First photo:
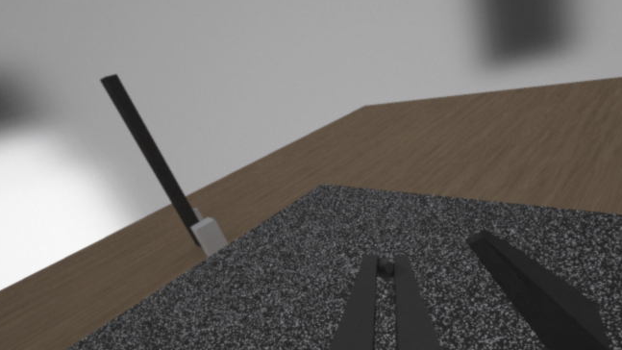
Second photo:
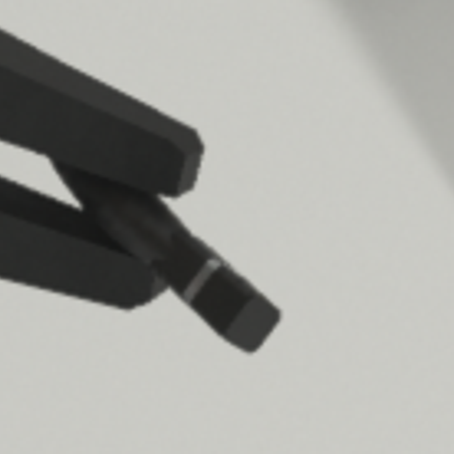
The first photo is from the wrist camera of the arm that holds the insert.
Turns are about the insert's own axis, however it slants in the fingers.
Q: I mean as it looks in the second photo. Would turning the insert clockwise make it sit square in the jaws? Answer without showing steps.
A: no
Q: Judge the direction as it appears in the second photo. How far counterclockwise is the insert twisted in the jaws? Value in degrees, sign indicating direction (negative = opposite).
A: -23
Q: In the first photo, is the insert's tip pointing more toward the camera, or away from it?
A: away
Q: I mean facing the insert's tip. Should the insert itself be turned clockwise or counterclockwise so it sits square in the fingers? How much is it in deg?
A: 23° counterclockwise
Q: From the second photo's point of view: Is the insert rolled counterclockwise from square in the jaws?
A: no
